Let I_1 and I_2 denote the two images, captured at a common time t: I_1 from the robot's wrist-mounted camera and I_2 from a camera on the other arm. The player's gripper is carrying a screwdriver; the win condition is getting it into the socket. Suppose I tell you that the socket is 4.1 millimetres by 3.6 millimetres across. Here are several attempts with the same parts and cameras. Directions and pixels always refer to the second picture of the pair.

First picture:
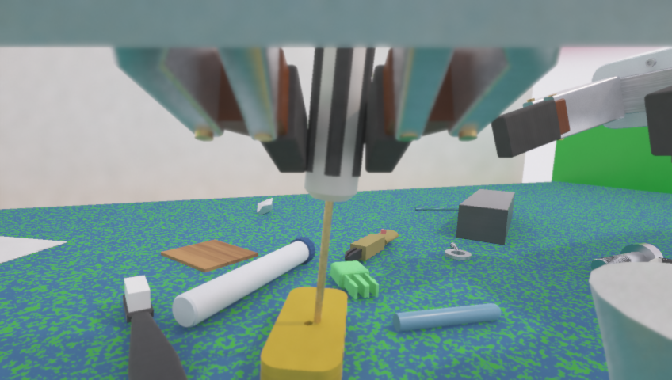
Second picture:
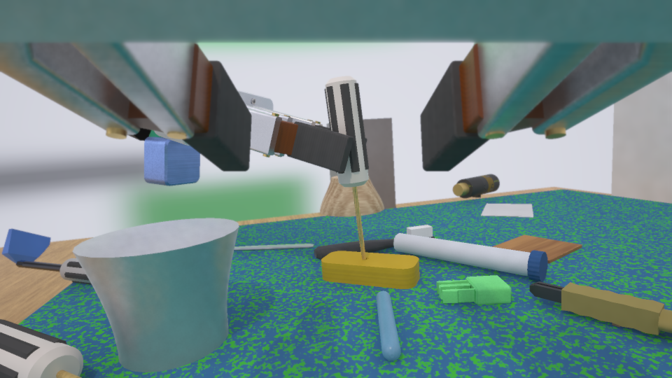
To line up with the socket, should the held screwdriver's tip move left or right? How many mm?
right, 1 mm
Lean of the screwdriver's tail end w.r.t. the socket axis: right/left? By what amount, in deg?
left, 4°
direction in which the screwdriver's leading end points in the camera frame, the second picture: [0.14, 0.98, 0.16]

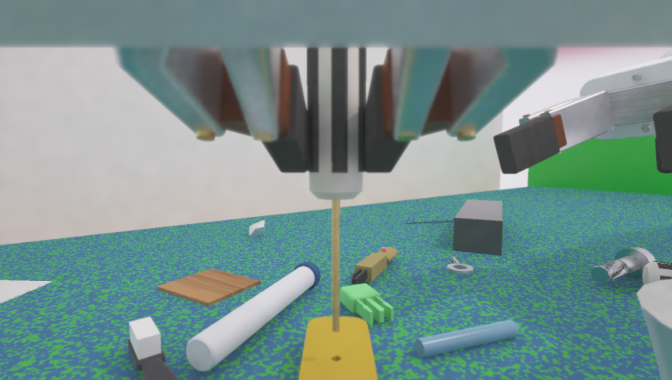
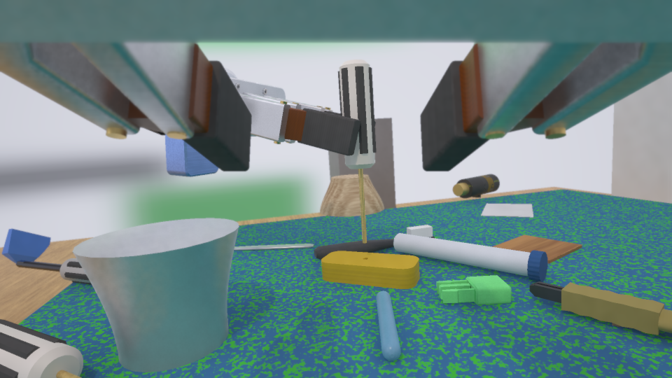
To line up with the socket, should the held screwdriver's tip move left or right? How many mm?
0 mm
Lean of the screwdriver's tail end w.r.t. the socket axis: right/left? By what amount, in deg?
0°
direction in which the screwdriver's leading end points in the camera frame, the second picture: [0.07, 0.99, 0.13]

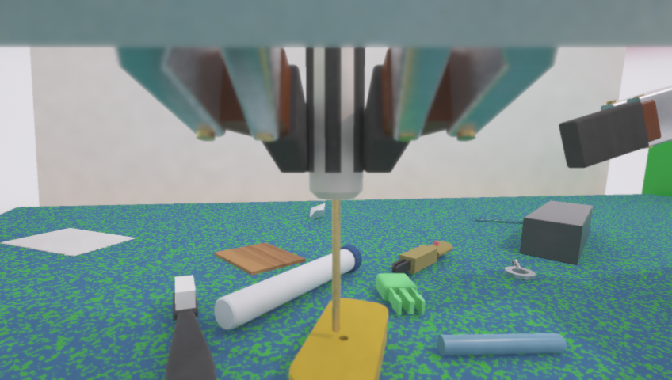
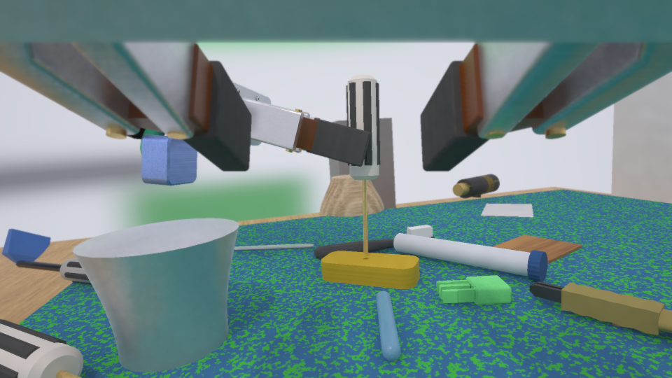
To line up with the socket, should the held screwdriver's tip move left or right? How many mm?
0 mm
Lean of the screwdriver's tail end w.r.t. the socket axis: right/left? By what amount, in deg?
right, 2°
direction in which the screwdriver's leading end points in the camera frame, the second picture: [0.03, 1.00, 0.09]

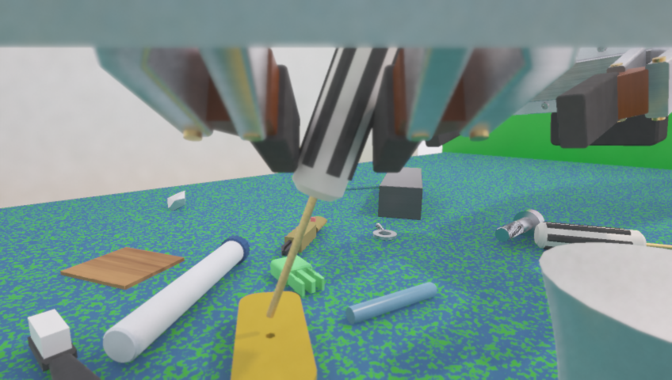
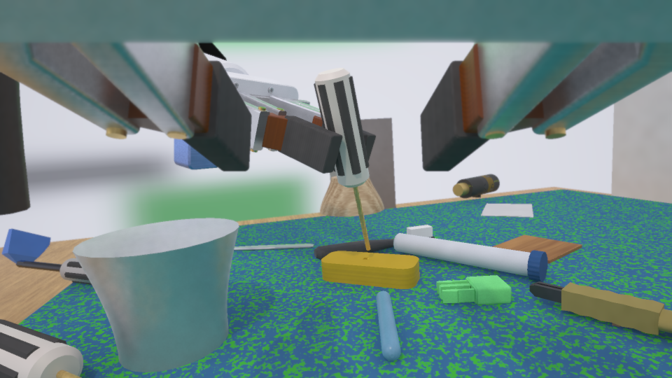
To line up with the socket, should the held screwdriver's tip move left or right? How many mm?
left, 2 mm
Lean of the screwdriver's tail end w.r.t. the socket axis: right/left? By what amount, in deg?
left, 7°
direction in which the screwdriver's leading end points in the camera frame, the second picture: [0.21, 0.88, 0.42]

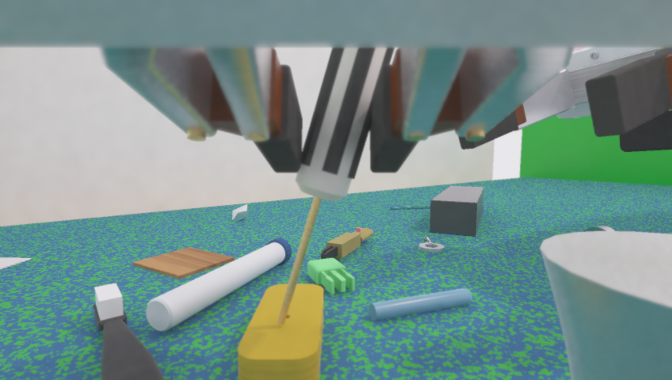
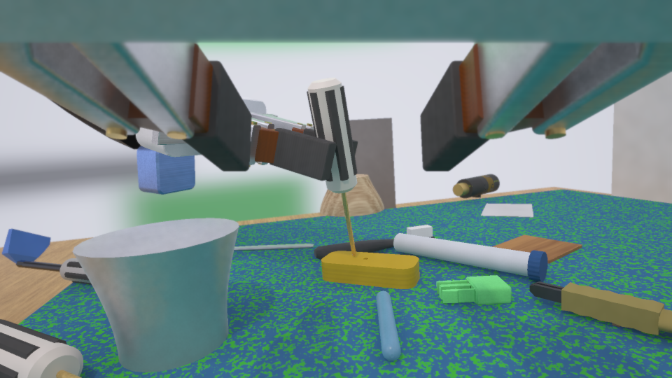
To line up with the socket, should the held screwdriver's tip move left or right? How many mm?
right, 8 mm
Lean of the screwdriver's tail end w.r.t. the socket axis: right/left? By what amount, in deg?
left, 5°
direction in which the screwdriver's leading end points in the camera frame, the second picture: [0.17, 0.91, 0.39]
